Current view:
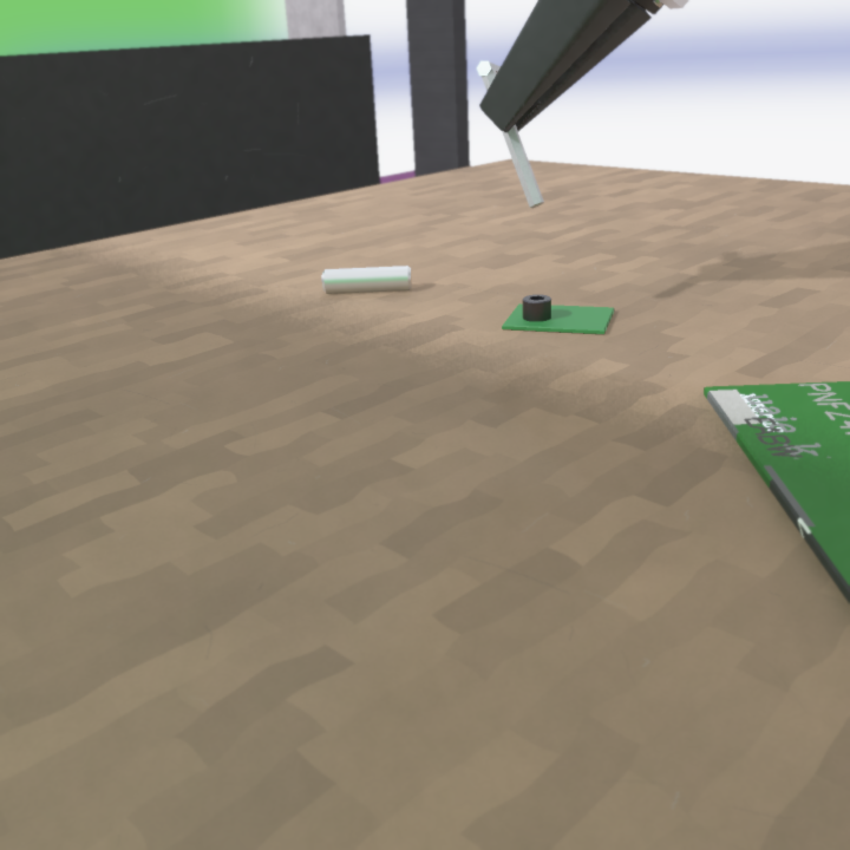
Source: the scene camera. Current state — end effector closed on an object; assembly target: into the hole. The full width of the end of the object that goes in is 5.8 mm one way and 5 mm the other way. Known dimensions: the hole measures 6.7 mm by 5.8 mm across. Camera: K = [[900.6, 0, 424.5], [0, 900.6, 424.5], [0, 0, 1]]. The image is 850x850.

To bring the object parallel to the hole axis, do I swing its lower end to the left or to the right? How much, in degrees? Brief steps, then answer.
Lower end at (537, 205)
50 mm back along its center line: (490, 79)
If it were straight, that would be at (537, 62)
The difference has a component of 47.8 px to the left
At about 2.76 px/mm, that's 47.8 / 2.76 = 17.3 mm
Its upper end leans asin(17.3 / 50) = 20° that way, so its lower end points to the right
=> 20° left
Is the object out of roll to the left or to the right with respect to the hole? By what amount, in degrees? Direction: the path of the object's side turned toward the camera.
Unclear from this view: somewhere between 37° left and 1° left. A closer look or another angle would help.
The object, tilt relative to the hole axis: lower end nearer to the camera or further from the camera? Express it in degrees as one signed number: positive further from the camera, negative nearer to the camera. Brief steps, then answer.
If it were straight, the object would be seen about 80° from end-on
It's seen about 99° from end-on
Its upper end leans 99 - 80 = 19° further from the camera, so its lower end points nearer to the camera
=> -19
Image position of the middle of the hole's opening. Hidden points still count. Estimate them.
(537, 298)
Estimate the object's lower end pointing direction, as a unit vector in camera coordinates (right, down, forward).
[0.35, 0.94, 0.03]
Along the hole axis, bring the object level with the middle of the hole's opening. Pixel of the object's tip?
(537, 298)
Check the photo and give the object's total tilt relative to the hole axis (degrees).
28
